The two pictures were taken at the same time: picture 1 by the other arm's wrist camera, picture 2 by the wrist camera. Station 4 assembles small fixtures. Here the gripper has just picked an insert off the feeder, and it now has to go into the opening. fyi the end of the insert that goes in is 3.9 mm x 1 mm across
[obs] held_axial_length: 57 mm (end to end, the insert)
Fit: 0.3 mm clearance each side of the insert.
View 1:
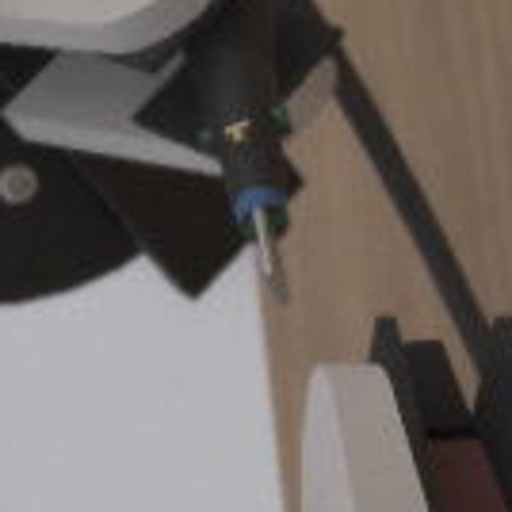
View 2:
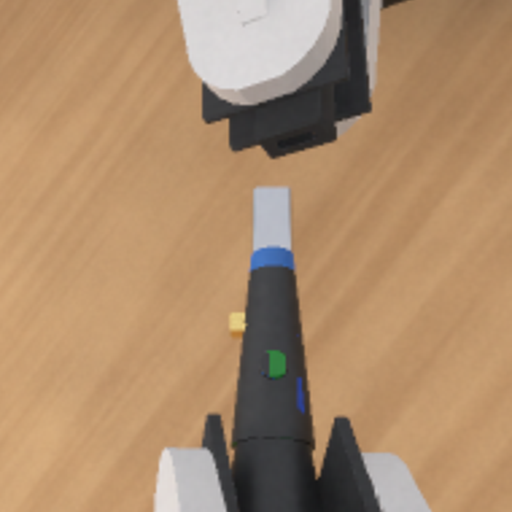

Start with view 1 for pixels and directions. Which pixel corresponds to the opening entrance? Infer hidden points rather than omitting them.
(398, 379)

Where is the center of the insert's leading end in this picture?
(277, 289)

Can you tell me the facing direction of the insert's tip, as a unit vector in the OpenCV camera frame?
[0.04, 0.65, -0.76]

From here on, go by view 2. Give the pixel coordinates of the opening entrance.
(295, 141)

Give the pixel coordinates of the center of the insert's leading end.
(272, 189)

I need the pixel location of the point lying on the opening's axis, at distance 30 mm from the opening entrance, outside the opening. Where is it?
(305, 393)

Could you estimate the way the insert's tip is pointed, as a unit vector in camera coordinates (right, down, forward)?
[0.07, -0.94, 0.34]

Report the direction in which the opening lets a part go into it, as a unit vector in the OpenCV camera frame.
[0.06, -0.92, 0.39]

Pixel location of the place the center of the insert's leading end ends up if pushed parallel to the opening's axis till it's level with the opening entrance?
(270, 109)

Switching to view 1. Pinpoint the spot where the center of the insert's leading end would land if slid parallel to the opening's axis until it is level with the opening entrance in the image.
(302, 382)

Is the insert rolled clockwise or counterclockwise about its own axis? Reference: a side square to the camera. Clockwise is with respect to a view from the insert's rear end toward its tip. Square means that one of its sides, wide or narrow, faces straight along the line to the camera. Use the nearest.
Clockwise

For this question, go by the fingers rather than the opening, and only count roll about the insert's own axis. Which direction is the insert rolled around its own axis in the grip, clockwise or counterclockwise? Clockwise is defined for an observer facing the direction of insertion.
Counterclockwise

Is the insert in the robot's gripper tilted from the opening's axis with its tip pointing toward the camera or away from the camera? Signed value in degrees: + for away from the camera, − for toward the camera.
1

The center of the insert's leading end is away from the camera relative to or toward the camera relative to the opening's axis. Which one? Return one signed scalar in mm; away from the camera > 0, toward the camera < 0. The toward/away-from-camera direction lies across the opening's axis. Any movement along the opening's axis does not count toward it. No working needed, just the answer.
-2

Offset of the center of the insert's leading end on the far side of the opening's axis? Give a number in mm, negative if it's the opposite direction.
-2

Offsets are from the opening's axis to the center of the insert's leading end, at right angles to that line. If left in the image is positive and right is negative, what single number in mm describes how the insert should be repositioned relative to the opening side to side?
-6 mm

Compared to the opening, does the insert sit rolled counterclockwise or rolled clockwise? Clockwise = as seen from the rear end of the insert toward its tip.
Clockwise

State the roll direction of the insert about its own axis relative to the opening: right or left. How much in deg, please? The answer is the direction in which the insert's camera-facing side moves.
Left, 24°

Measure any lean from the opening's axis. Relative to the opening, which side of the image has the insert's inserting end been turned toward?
Left

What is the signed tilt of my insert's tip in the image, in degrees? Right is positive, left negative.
-3°

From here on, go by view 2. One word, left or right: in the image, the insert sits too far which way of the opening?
left

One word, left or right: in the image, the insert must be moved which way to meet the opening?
right
